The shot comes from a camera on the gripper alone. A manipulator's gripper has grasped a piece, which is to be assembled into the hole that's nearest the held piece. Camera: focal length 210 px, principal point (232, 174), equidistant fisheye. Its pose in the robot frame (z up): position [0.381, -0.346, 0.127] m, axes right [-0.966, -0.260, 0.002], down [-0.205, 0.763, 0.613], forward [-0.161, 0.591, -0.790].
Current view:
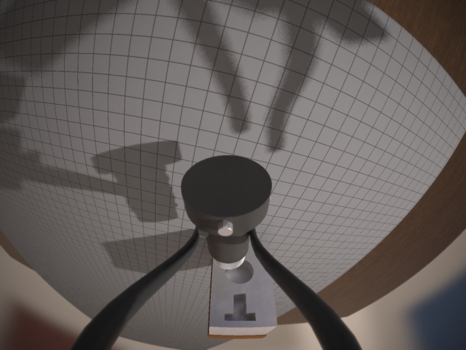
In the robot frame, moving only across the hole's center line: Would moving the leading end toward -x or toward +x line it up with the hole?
-x
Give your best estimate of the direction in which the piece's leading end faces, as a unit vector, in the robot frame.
[-0.26, 0.96, -0.04]
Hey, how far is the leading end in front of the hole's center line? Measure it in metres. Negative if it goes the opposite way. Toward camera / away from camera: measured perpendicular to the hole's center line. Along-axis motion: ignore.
0.003
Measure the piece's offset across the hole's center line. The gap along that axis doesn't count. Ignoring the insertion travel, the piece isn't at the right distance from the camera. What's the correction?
Move it farther from the camera.
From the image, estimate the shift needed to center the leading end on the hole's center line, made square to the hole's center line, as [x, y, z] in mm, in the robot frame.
[-10.4, -1.7, -1.1]
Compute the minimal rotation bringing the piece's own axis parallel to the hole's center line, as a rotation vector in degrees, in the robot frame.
[2, 0, -6]
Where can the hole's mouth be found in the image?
(239, 270)
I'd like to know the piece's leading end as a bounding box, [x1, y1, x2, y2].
[213, 242, 244, 269]
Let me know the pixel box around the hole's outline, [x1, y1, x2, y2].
[224, 258, 253, 283]
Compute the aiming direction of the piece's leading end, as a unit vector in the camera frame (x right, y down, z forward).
[0.00, 0.77, 0.64]
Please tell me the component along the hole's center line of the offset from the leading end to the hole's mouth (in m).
0.025 m
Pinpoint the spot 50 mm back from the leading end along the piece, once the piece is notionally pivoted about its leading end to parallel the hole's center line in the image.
(236, 206)
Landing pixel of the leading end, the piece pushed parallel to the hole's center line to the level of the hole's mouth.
(225, 271)
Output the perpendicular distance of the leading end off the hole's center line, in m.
0.011 m
